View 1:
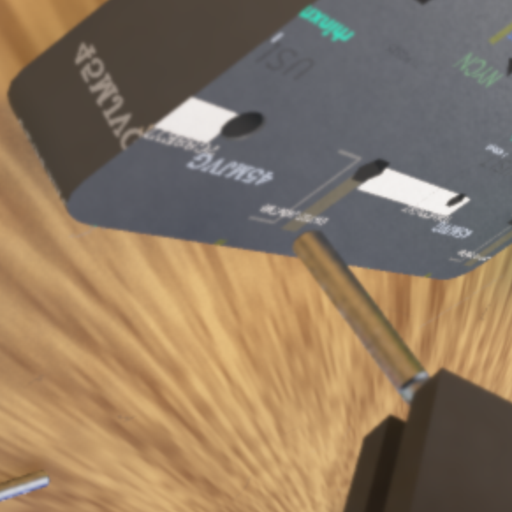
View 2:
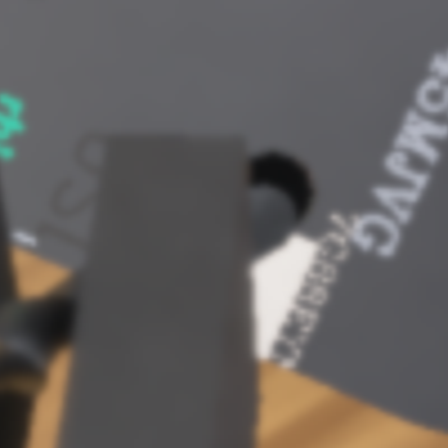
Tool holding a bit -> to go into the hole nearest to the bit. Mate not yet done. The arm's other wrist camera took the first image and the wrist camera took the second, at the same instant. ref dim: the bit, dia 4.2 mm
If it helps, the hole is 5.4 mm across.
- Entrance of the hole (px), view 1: (243, 126)
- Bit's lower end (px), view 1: (306, 239)
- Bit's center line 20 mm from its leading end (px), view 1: (395, 359)
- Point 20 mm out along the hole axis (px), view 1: (318, 256)
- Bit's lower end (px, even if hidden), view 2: (264, 219)
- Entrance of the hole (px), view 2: (272, 192)
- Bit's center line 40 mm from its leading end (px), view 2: (54, 331)
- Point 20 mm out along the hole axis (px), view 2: (247, 232)
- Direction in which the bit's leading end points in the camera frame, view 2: [0.07, -0.02, 1.00]
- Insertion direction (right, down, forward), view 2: [-0.08, -0.02, 1.00]
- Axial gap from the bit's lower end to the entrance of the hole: 16.9 mm
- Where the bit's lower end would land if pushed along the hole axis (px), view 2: (284, 187)
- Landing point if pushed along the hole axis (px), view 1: (243, 130)

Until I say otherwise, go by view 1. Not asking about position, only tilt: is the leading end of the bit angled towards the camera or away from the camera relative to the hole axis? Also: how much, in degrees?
Away, 7 deg

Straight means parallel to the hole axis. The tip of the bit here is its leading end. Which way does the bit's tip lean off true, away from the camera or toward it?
Away

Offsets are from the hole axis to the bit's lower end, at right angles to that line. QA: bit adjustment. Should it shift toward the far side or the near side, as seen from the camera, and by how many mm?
Near side, 0.8 mm

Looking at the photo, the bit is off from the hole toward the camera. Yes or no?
No
